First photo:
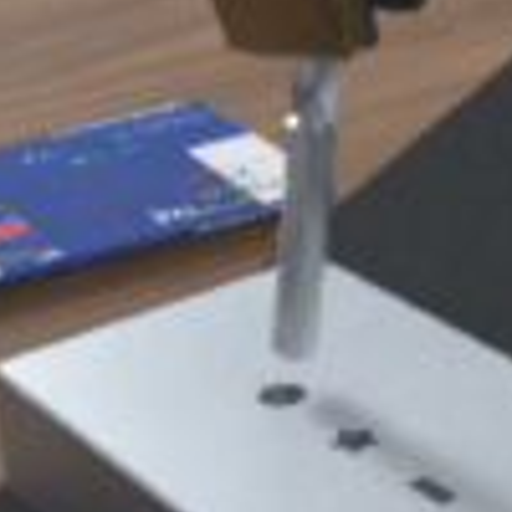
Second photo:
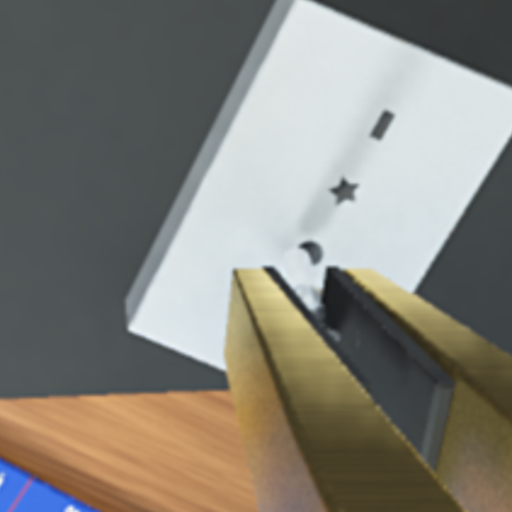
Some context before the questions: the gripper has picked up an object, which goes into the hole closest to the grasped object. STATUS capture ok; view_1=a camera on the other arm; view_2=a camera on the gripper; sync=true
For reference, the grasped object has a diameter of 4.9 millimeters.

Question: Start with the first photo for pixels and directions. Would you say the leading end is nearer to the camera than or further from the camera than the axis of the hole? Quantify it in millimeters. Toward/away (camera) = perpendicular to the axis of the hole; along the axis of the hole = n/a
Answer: further, 2.7 mm
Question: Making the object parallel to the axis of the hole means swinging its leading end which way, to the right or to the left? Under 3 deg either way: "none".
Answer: right
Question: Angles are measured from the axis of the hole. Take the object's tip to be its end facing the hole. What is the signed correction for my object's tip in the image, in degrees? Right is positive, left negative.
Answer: 8°
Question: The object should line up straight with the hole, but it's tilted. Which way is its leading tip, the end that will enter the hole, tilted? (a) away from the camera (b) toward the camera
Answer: b
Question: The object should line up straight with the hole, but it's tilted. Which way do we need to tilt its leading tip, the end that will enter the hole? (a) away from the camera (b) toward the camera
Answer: a
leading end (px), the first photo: [294, 354]
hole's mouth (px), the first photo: [282, 394]
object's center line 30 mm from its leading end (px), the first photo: [315, 78]
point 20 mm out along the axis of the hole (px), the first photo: [267, 219]
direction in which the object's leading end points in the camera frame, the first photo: [-0.03, 0.92, 0.39]
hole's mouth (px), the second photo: [309, 254]
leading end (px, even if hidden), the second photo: [295, 260]
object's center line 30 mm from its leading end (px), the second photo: [309, 306]
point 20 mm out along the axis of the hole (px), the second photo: [337, 291]
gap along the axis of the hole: 3.3 mm
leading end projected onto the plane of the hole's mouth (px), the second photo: [291, 255]
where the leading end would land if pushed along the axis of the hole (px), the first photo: [296, 381]
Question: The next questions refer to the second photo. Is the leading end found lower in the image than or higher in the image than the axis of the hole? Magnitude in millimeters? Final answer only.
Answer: lower, 0.3 mm
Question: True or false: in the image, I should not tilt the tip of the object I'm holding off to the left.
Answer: False
